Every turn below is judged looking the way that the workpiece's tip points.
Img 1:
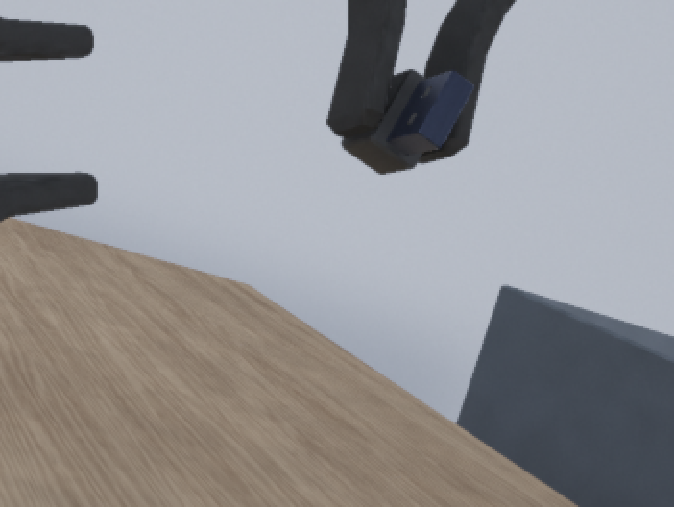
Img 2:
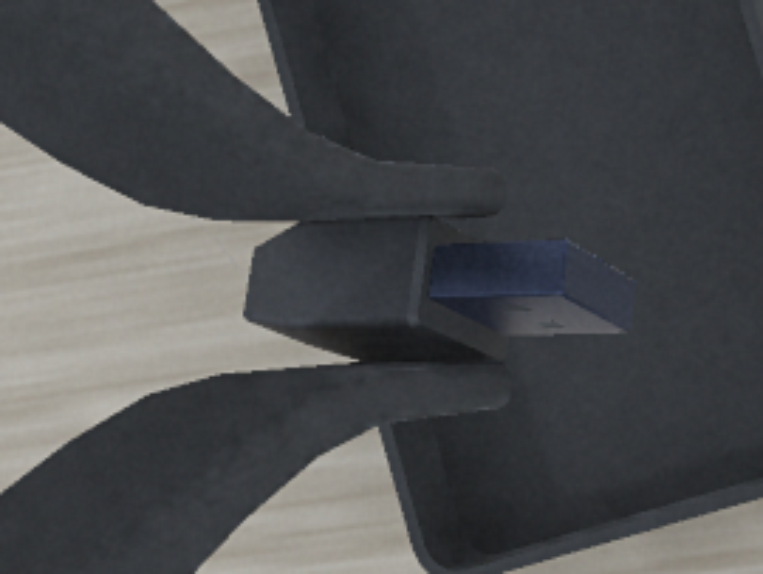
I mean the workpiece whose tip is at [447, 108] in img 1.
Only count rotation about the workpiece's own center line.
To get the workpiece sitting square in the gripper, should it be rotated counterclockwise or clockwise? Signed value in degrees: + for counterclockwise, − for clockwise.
-16
